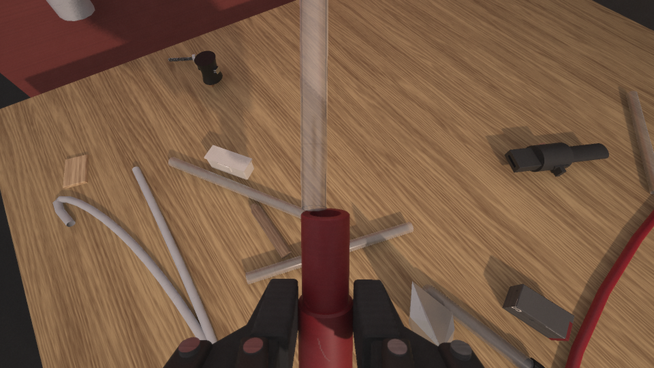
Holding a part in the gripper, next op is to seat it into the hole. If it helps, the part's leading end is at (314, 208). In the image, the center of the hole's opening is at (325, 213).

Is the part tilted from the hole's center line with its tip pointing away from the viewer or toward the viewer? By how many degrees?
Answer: away, 0.3°
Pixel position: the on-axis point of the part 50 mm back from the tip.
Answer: (313, 56)
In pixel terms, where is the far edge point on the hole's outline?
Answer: (325, 209)
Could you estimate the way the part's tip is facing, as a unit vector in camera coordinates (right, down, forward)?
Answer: [-0.01, 0.99, 0.13]
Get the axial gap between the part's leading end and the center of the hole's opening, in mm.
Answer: 1.1 mm
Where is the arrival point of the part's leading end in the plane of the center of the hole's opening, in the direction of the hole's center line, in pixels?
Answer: (314, 211)
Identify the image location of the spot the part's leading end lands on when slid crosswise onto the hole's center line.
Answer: (325, 210)
